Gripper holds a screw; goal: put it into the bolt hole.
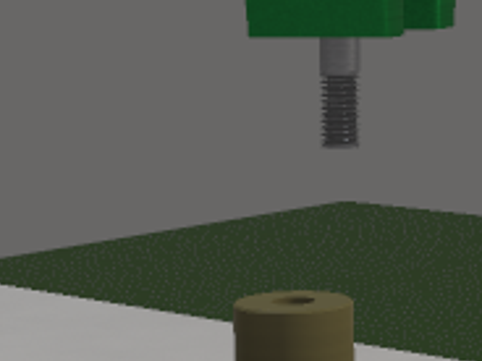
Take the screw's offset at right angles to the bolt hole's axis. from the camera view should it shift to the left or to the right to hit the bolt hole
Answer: to the left

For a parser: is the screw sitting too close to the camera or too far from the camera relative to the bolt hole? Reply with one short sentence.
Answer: It is too close to the camera.

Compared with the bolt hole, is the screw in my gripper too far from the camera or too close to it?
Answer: It's too close to the camera.
